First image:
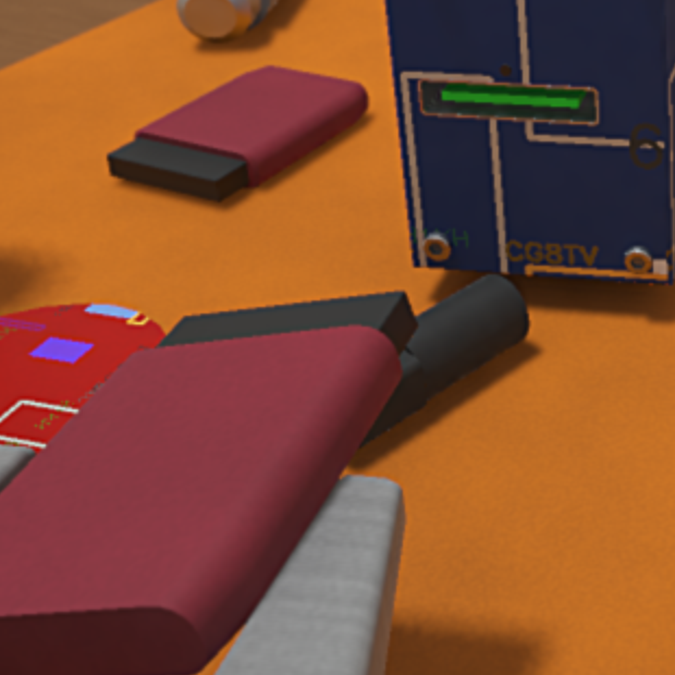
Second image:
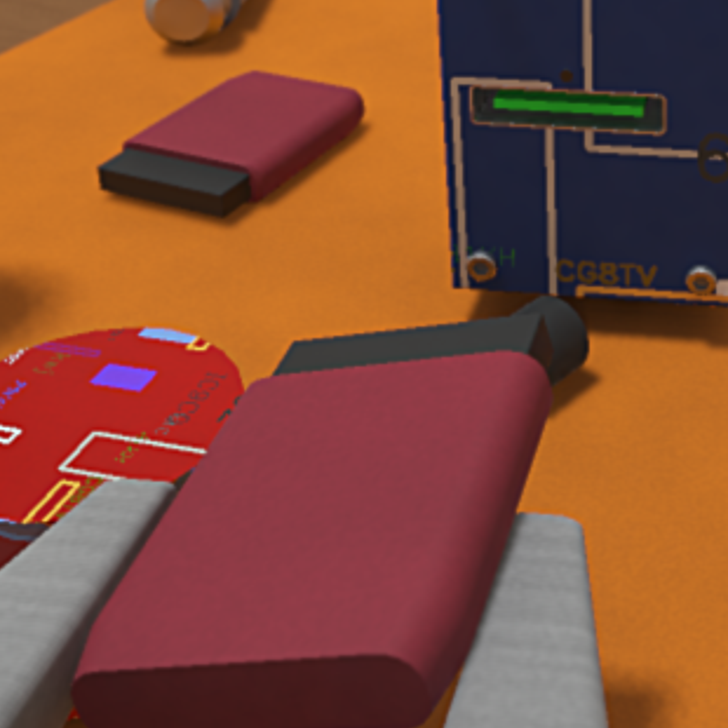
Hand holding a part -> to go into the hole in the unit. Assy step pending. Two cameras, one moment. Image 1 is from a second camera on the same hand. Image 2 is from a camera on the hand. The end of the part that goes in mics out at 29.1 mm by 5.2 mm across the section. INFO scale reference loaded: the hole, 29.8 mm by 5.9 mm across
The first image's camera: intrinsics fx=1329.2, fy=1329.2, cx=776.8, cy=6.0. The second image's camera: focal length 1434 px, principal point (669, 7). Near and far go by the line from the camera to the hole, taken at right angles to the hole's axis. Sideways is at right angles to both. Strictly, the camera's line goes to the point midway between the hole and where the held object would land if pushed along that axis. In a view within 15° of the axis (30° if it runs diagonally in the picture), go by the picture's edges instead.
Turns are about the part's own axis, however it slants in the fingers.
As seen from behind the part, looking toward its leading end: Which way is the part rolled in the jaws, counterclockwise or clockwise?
counterclockwise
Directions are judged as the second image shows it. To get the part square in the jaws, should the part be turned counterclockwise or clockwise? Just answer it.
clockwise
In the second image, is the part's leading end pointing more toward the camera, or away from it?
away
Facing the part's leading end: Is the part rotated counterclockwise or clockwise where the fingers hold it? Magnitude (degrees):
clockwise, 13°
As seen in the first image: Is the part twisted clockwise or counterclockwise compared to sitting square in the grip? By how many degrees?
counterclockwise, 13°
